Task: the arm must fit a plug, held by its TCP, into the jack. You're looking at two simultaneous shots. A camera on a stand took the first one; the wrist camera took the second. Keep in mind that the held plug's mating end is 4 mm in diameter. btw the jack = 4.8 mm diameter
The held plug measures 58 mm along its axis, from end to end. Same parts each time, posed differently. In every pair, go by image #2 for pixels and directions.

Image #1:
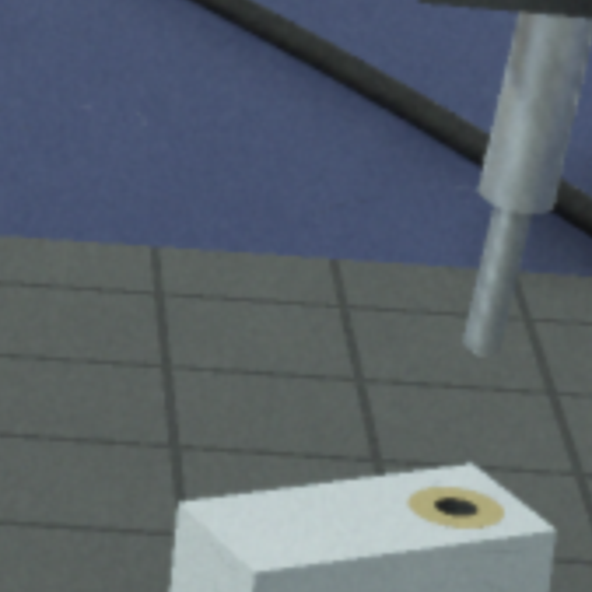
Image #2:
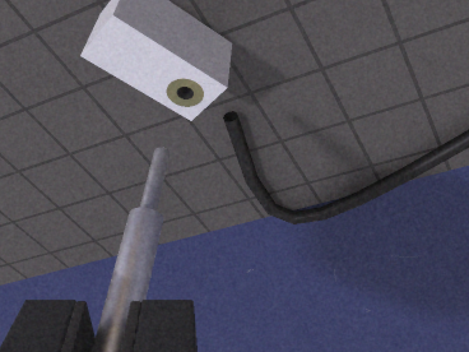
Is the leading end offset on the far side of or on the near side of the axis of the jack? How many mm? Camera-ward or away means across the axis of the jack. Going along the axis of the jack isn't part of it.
2.4 mm to the far side
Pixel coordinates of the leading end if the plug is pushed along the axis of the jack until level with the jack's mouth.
(174, 97)

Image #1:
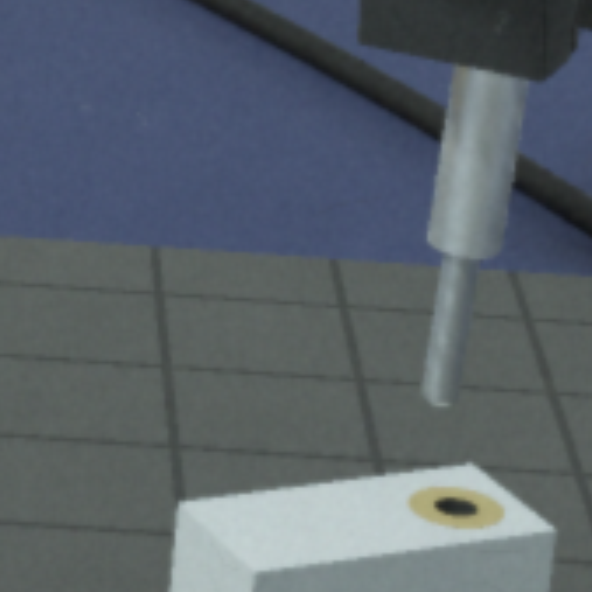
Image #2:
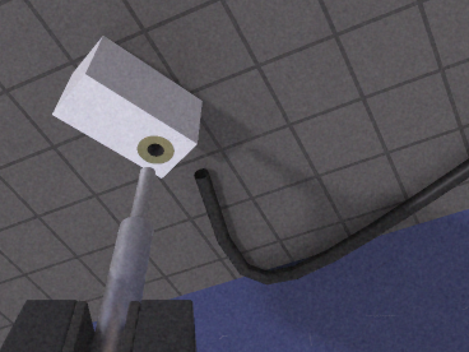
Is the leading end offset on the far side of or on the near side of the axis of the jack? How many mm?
3.0 mm to the near side
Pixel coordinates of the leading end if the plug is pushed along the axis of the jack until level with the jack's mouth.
(154, 141)

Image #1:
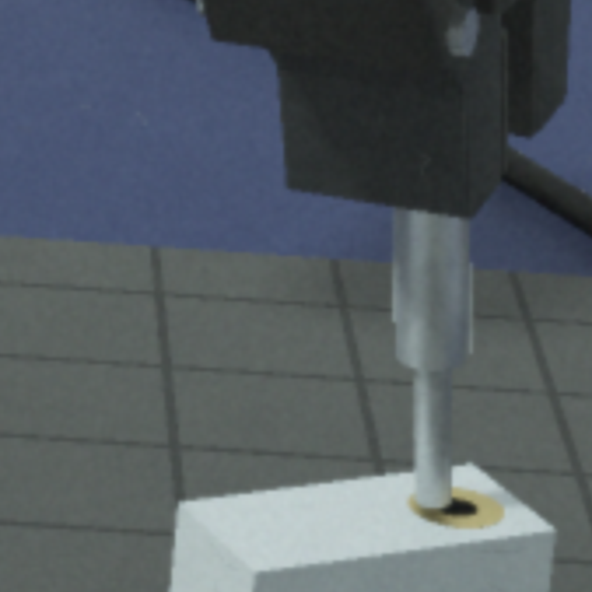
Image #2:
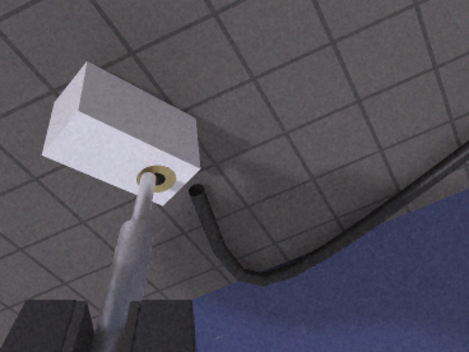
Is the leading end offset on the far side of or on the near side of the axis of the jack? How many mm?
1.8 mm to the near side
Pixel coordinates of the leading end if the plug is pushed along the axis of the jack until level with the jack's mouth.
(149, 174)

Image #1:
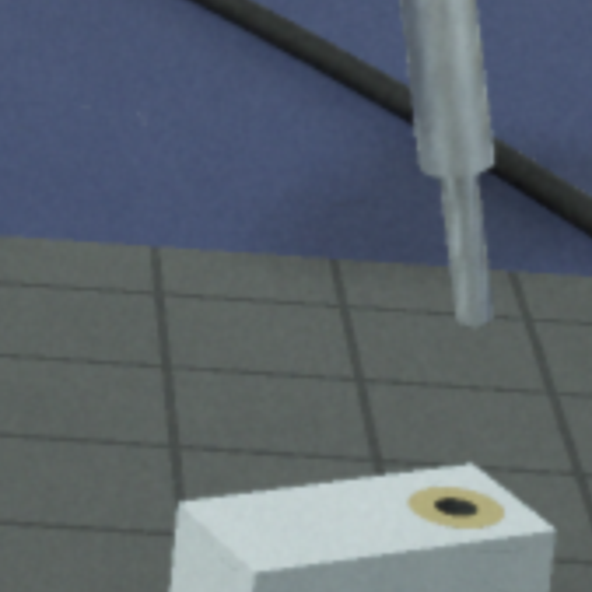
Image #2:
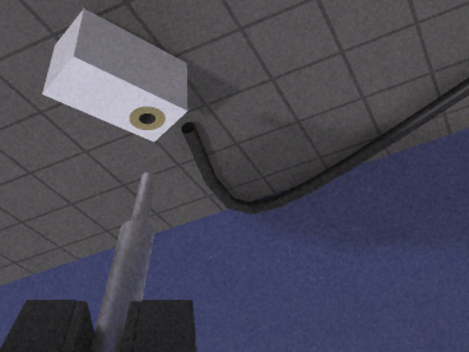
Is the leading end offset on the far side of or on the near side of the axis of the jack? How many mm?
0.7 mm to the near side
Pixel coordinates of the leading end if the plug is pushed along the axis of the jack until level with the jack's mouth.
(152, 117)

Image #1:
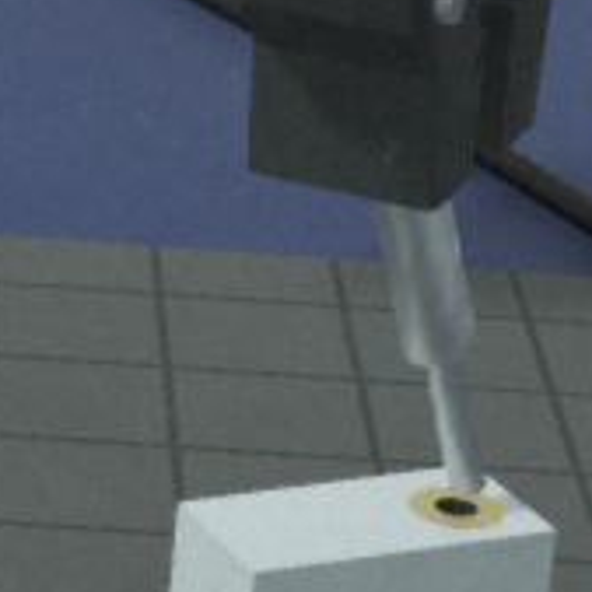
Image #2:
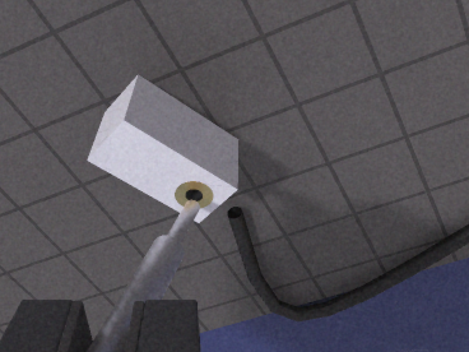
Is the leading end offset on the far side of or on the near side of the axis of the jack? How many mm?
1.2 mm to the far side
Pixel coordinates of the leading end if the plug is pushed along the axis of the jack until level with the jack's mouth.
(194, 198)

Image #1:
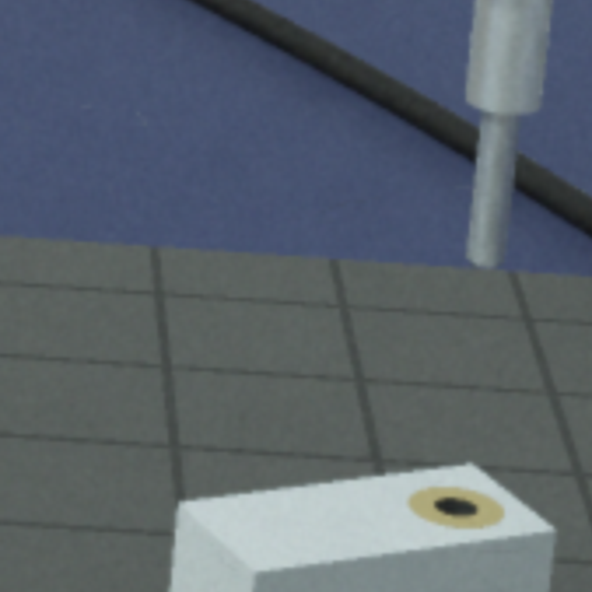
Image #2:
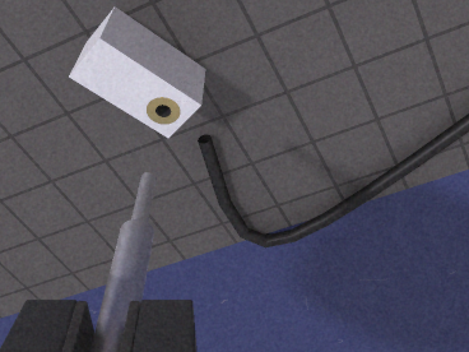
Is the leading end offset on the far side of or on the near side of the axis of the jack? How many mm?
0.3 mm to the far side
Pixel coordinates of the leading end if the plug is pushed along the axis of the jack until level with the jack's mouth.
(163, 111)
